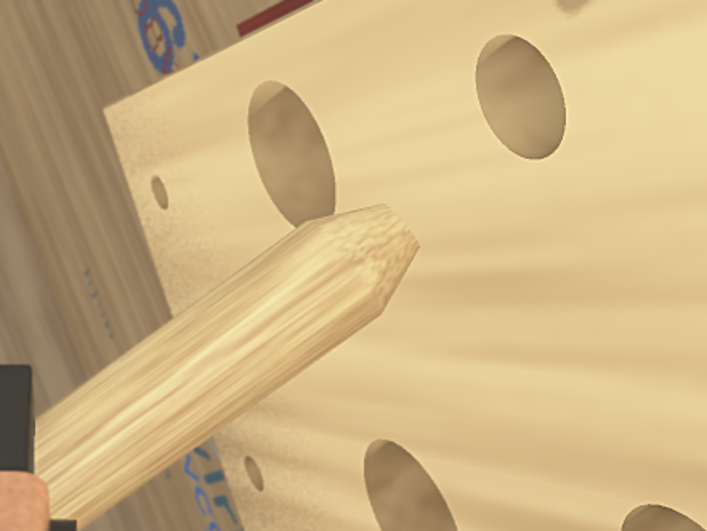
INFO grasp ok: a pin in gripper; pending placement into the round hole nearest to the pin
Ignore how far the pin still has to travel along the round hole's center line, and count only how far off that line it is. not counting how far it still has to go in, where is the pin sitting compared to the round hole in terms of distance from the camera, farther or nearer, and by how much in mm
farther, 2.1 mm
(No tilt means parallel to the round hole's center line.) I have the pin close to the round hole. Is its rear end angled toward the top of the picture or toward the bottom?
Bottom
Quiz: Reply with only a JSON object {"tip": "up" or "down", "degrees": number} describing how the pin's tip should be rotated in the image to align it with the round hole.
{"tip": "down", "degrees": 17.3}
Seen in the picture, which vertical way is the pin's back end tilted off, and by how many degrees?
Down, 17.3°
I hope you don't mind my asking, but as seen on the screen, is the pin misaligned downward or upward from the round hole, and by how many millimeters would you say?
Downward, 6.3 mm
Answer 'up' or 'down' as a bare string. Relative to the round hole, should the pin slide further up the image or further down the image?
up
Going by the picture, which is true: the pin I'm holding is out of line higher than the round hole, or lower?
lower
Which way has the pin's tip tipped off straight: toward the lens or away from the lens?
Toward the lens, by 20.1°.
